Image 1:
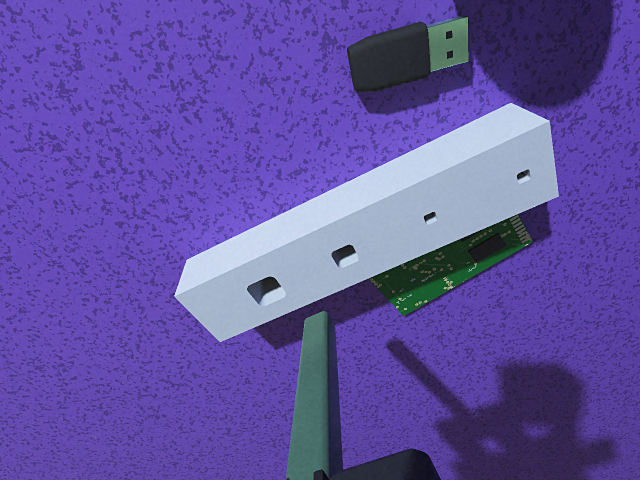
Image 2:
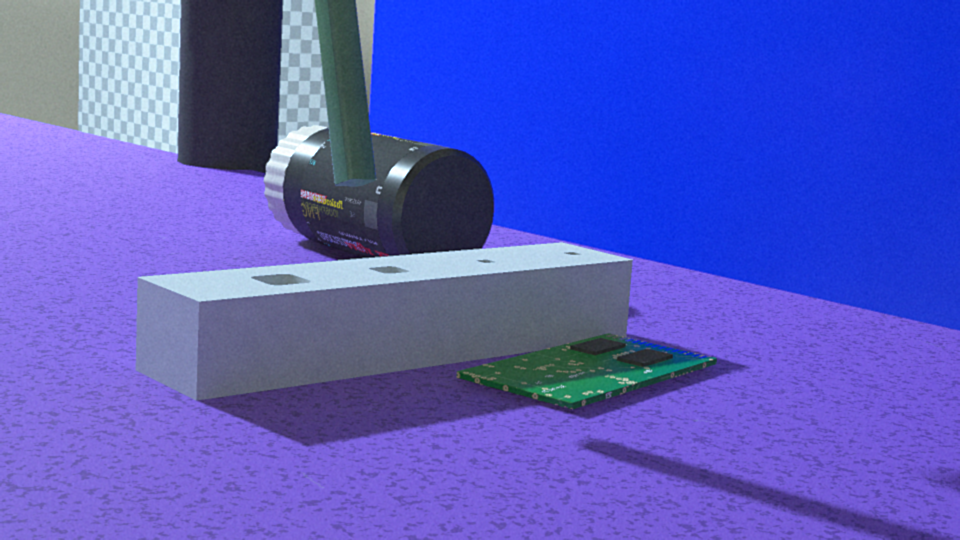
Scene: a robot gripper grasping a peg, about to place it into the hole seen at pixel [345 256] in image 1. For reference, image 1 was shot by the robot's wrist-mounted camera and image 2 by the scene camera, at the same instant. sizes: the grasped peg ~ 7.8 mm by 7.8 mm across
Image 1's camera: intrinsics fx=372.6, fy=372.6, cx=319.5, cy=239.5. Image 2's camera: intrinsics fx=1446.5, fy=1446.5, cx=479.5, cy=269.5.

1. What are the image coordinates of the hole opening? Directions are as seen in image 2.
(389, 269)

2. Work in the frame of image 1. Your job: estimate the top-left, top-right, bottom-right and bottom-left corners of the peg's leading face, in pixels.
(302, 319), (326, 309), (337, 330), (314, 340)

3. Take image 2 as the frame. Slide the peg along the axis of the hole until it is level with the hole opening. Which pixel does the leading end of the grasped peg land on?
(351, 276)

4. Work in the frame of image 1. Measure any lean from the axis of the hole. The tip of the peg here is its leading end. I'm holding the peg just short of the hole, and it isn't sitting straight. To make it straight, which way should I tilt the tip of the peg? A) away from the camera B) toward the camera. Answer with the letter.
B

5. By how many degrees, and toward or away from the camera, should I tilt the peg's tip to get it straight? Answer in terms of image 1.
20.2 degrees, toward the camera.

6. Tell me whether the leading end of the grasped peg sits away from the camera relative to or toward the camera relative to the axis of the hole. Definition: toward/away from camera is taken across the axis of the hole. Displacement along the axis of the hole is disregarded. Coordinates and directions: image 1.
Away

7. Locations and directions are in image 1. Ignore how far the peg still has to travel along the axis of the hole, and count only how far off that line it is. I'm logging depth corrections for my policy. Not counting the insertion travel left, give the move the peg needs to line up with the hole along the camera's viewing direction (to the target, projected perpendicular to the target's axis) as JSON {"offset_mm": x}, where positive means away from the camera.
{"offset_mm": -7.1}

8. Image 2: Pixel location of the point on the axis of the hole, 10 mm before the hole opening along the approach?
(391, 229)

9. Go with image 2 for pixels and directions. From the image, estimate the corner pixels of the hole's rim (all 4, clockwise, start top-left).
(366, 268), (392, 265), (412, 271), (385, 274)

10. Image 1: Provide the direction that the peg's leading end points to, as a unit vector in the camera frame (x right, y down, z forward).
[0.01, -0.24, 0.97]

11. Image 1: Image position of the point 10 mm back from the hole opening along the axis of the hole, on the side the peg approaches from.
(349, 274)

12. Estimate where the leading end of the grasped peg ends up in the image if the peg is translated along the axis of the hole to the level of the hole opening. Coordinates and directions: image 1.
(314, 278)

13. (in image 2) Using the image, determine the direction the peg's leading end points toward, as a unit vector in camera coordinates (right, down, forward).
[0.12, 0.99, -0.12]

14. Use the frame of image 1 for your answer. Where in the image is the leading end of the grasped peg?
(320, 325)

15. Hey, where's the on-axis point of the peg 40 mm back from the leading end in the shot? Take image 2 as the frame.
(336, 16)

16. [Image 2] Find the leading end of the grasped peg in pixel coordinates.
(355, 182)

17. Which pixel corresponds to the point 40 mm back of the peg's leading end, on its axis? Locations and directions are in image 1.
(317, 418)

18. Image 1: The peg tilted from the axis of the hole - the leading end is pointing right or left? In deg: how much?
Right, 2.8°

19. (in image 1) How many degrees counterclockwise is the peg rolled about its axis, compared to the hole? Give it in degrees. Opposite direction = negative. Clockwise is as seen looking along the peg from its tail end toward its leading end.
-1.4

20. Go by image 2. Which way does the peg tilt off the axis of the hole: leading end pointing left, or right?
Right

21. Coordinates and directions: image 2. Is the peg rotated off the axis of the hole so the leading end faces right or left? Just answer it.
Right
